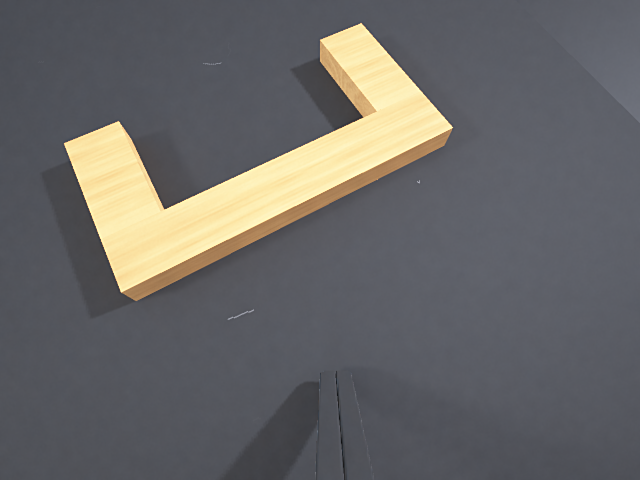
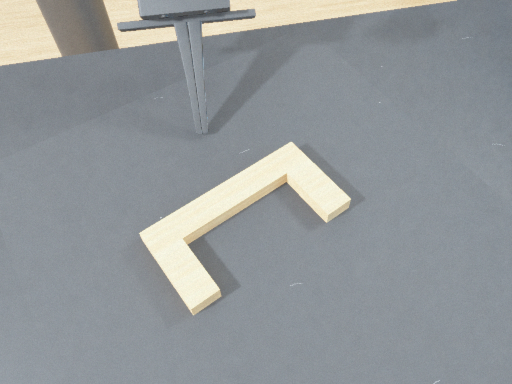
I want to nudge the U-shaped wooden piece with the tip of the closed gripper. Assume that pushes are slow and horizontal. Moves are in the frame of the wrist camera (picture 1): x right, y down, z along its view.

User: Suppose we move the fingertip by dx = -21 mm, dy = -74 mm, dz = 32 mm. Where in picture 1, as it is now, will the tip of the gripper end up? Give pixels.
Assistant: (282, 172)

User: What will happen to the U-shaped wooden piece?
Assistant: It slides along with almost no turn.

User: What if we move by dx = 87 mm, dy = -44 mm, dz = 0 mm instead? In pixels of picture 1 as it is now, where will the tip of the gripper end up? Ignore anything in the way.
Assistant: (593, 246)
